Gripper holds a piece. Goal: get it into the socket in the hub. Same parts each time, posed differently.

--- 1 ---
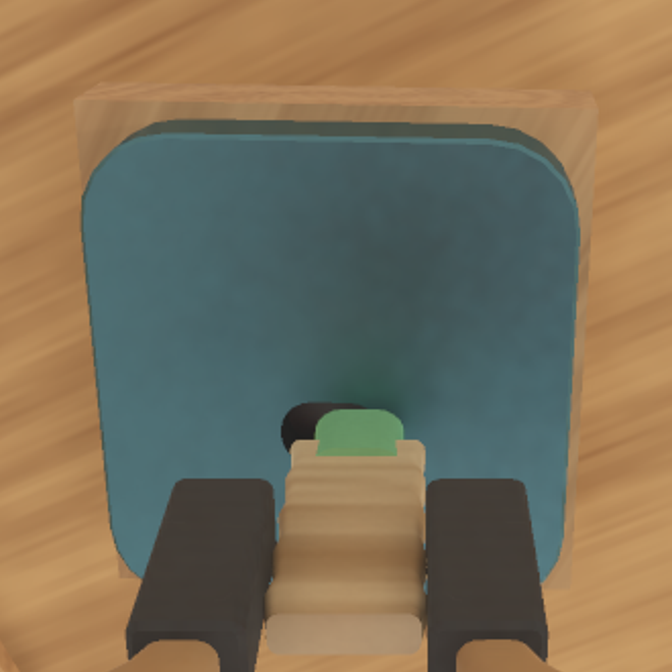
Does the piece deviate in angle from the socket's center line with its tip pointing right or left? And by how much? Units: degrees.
3.2° left
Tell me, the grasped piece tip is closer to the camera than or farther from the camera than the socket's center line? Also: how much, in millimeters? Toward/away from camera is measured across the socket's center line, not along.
1.1 mm closer
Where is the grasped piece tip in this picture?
[360, 433]
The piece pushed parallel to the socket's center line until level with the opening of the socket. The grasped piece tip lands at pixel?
[360, 430]
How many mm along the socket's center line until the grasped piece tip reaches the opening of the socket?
0.7 mm

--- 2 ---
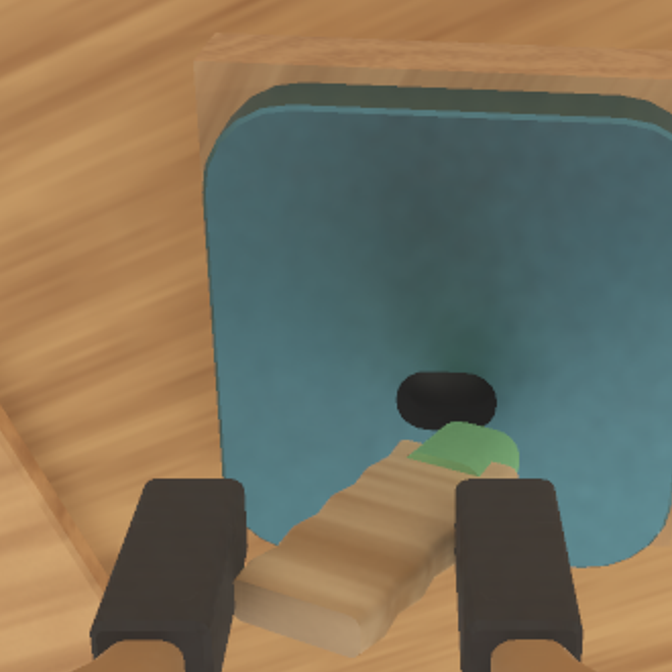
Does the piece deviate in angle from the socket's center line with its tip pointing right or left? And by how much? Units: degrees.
23.7° right
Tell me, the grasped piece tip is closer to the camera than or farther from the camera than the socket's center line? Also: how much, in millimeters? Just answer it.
2.3 mm farther
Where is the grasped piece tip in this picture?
[479, 450]
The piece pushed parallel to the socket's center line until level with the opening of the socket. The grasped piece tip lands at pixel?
[481, 425]
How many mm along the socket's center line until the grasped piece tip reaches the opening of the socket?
4.5 mm

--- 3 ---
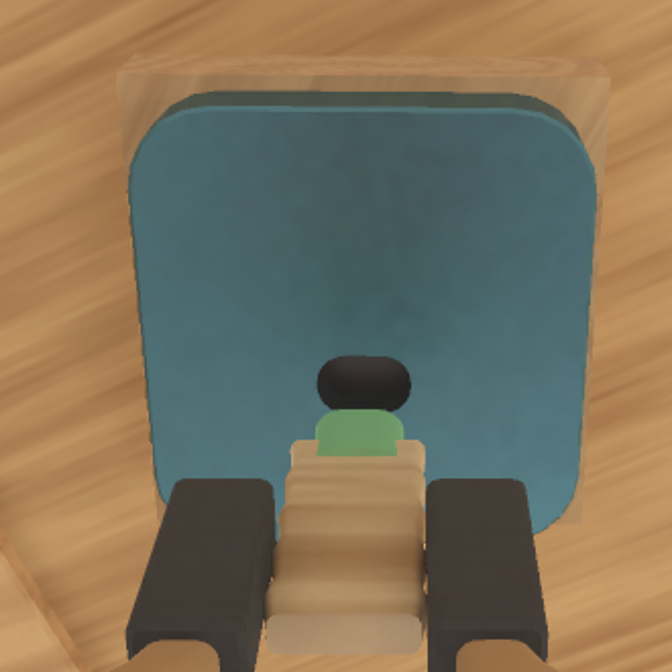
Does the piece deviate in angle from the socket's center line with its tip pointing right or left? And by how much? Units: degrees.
0.0°
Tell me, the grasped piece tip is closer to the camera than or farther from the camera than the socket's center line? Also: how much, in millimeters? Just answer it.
0.0 mm
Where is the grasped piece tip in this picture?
[360, 433]
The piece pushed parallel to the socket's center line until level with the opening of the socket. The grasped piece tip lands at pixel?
[363, 385]
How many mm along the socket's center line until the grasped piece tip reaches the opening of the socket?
11.0 mm

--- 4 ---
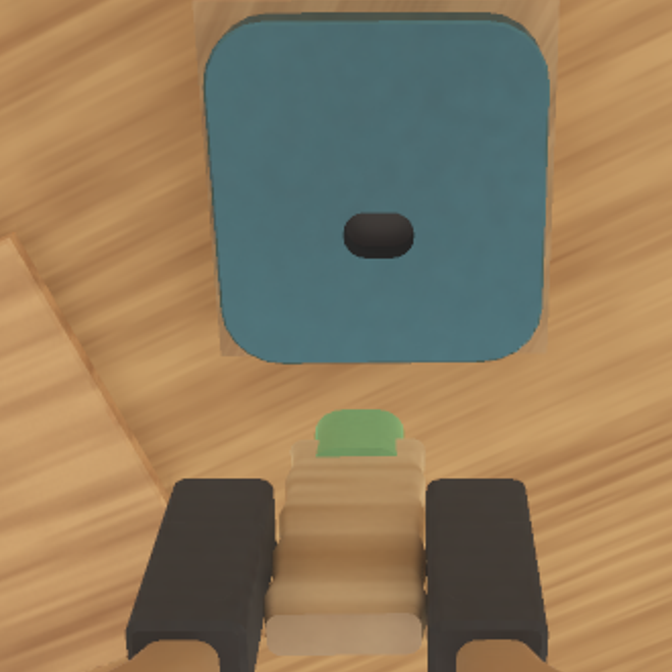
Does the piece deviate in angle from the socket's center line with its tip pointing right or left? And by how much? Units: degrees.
0.0°
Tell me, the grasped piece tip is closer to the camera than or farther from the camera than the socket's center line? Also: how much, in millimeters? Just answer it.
0.3 mm closer
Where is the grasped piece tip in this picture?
[360, 433]
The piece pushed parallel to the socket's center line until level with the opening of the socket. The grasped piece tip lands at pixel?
[376, 232]
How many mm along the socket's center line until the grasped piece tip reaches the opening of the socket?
60.3 mm
